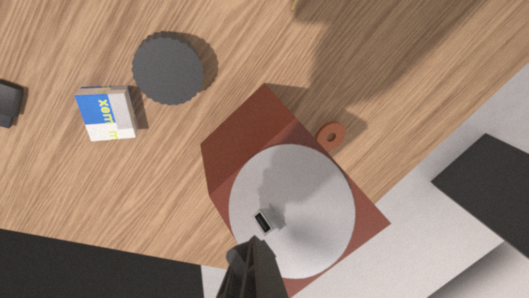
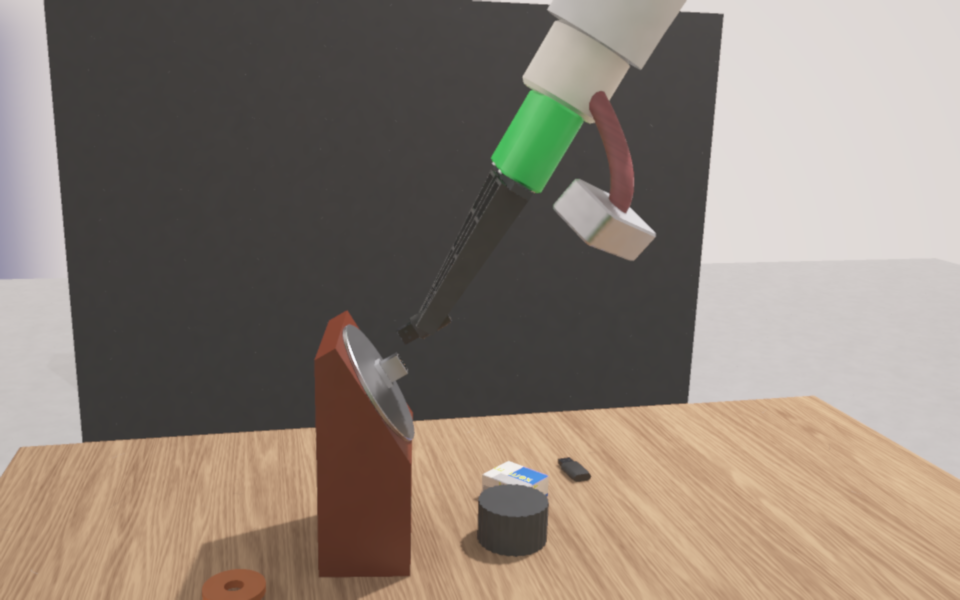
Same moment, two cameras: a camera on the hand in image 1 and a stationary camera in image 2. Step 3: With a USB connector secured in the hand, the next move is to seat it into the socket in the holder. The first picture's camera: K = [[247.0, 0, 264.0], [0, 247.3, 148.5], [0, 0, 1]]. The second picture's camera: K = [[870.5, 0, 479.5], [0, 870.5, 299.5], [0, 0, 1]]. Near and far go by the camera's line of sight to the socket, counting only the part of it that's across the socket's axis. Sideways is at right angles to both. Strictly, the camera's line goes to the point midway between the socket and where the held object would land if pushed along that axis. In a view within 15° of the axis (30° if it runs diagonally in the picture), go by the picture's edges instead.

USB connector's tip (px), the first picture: (267,250)
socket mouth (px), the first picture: (262,222)
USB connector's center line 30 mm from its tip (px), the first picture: (244,262)
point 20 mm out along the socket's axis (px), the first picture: (249,225)
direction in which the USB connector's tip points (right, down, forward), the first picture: [0.37, 0.18, 0.91]
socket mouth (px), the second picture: (402,362)
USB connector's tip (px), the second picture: (400,337)
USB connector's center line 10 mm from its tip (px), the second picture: (413,330)
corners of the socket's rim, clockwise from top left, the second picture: (397,354), (407,368), (407,371), (397,356)
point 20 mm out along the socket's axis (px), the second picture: (427,348)
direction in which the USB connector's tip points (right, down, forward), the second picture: [-0.87, 0.49, 0.06]
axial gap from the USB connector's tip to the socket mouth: 8 mm
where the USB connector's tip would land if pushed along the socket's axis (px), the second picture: (391,342)
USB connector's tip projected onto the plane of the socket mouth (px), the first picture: (272,247)
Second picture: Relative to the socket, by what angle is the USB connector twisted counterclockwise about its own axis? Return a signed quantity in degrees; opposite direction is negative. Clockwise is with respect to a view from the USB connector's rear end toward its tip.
4
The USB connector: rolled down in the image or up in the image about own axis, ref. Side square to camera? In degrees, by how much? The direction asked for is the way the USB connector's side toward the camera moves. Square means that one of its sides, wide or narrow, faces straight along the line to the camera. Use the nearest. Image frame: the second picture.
Unclear from this view: probably between 2 degrees up and 26 degrees down. I'd look again from closer, or from another side.
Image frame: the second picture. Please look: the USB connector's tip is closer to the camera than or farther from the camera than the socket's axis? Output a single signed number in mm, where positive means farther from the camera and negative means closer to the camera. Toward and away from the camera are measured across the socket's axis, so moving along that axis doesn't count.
0
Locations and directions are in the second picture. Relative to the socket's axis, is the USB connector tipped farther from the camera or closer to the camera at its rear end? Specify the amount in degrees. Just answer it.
0 degrees
